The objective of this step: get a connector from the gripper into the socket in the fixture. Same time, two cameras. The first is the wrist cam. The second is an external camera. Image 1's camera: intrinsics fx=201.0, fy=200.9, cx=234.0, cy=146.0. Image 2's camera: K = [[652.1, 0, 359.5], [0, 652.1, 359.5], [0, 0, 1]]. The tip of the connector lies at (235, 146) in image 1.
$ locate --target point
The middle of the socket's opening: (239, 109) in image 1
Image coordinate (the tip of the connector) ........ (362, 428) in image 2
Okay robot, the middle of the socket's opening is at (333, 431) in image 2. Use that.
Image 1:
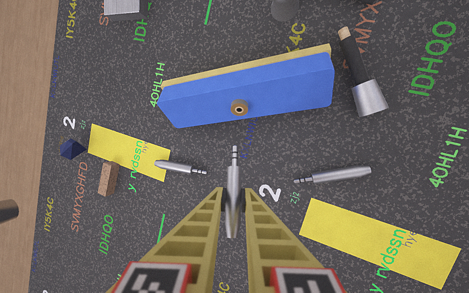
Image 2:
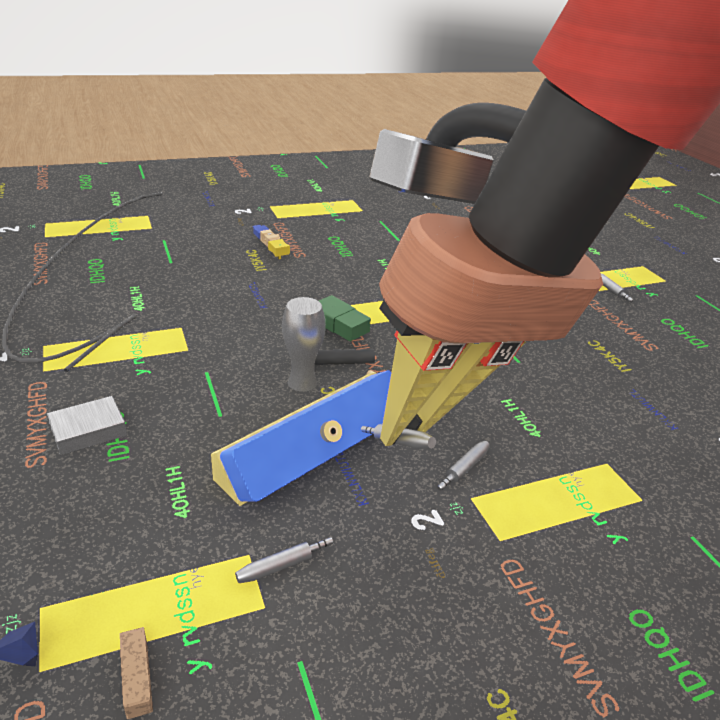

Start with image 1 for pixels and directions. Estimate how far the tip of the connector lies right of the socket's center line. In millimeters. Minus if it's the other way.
0
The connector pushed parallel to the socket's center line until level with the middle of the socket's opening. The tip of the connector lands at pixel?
(238, 111)
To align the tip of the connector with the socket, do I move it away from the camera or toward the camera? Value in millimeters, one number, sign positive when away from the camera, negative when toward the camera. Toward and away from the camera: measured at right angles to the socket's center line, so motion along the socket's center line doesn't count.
-2
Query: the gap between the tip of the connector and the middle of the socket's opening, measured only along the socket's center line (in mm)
30 mm
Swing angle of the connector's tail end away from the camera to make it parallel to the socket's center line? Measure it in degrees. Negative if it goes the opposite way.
-13.4
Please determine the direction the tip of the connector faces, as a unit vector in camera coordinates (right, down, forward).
[0.03, -0.93, 0.37]
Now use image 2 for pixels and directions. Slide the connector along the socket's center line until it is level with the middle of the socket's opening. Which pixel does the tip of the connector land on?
(333, 434)
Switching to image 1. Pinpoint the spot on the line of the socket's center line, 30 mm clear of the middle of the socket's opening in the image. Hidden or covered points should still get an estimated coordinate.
(235, 144)
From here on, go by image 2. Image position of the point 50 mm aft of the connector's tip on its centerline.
(429, 442)
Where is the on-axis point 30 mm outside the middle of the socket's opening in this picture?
(362, 425)
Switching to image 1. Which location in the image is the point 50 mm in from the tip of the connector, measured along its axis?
(232, 234)
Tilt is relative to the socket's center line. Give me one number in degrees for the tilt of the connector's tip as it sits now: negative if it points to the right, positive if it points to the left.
+3.7°
